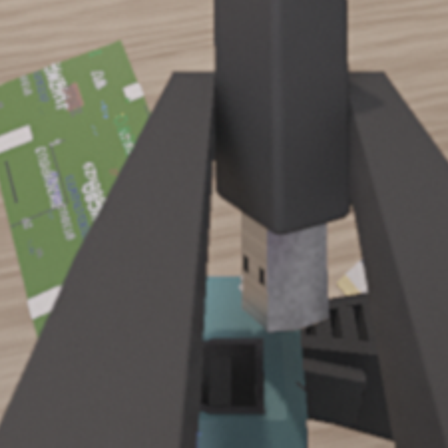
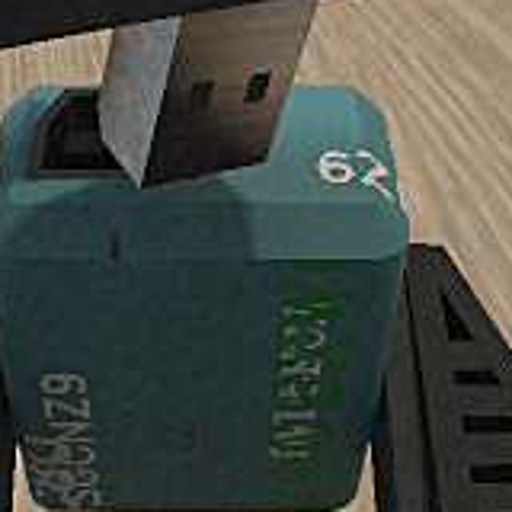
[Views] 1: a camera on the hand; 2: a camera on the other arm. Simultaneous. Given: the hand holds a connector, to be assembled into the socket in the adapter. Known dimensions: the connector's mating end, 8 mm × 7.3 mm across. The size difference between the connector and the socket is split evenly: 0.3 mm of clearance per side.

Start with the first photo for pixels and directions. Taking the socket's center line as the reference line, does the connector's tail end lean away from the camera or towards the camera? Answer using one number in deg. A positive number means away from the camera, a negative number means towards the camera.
+12
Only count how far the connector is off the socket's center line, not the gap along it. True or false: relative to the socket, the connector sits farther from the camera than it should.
True
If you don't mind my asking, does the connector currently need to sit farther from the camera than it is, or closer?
closer
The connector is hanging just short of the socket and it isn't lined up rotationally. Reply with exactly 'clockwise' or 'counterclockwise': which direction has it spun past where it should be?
counterclockwise
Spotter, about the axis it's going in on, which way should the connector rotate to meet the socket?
Clockwise
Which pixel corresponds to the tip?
(281, 313)
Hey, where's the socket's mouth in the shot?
(220, 374)
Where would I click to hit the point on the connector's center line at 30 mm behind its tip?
(278, 47)
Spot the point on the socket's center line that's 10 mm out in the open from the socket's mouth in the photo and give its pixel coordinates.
(219, 293)
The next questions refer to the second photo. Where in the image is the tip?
(170, 138)
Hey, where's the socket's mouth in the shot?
(115, 130)
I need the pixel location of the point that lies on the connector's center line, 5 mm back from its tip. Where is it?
(189, 63)
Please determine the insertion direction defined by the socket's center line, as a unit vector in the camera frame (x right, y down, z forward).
[-0.01, 0.69, 0.72]
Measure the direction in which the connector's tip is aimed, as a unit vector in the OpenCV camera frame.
[-0.22, 0.68, 0.70]
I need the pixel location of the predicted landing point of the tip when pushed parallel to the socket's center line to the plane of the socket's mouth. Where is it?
(171, 201)
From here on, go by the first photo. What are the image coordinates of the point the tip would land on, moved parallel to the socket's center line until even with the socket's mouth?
(281, 348)
